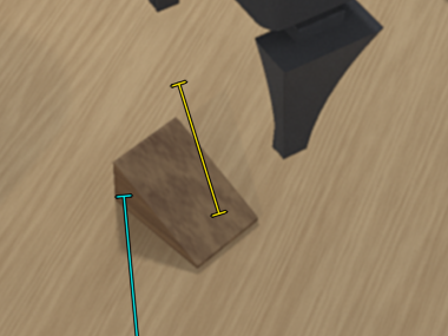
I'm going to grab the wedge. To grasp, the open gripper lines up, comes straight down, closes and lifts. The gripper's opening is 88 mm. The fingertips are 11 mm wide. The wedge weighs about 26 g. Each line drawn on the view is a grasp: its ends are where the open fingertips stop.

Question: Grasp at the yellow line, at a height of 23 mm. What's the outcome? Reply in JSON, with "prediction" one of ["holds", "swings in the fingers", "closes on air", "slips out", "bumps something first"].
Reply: {"prediction": "slips out"}
